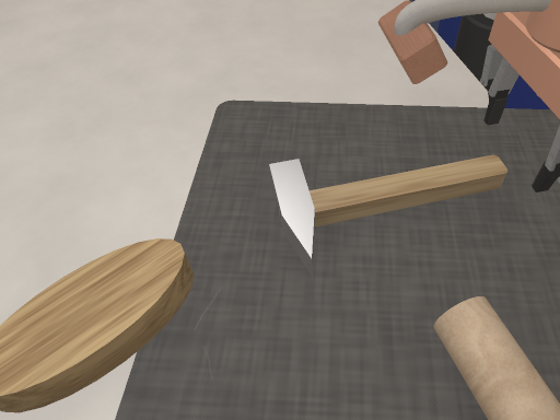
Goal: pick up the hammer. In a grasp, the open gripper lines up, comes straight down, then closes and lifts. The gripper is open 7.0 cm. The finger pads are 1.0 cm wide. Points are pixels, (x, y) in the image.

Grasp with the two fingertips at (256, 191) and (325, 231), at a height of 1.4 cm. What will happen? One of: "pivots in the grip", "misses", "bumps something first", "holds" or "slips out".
holds
